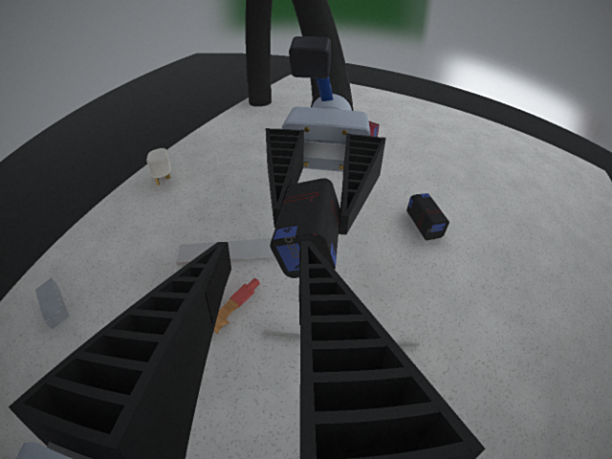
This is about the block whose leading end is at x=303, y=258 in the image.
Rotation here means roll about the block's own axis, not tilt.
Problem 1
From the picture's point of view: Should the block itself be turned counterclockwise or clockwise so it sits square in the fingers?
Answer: Clockwise

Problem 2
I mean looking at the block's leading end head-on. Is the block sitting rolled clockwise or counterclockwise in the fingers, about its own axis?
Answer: Counterclockwise
